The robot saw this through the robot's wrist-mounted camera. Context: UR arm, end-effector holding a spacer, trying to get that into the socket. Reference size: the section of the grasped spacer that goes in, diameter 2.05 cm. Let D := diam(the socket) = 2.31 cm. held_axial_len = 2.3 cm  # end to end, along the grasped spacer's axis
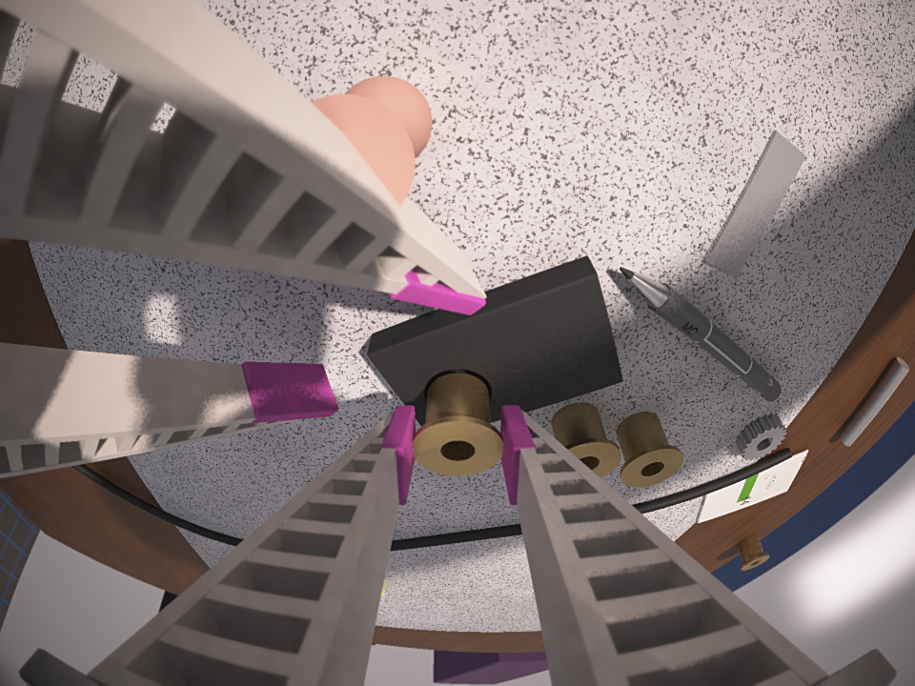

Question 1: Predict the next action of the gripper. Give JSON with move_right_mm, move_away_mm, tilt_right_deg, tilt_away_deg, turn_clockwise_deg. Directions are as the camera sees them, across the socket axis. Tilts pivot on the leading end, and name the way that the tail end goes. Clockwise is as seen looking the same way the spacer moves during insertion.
{"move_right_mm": 0.0, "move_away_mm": 0.8, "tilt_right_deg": 0, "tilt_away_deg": 0, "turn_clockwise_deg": 0}
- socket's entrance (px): [458, 394]
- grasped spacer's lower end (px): [458, 395]
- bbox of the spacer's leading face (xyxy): [427, 373, 488, 415]
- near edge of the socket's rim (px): [458, 368]
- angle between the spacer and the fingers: 26.9°
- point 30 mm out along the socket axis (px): [458, 467]
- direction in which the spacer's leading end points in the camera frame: [0.00, -0.63, 0.78]
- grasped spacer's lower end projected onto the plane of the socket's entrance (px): [458, 392]
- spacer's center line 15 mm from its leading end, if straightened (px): [457, 429]
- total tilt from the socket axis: 0.1°
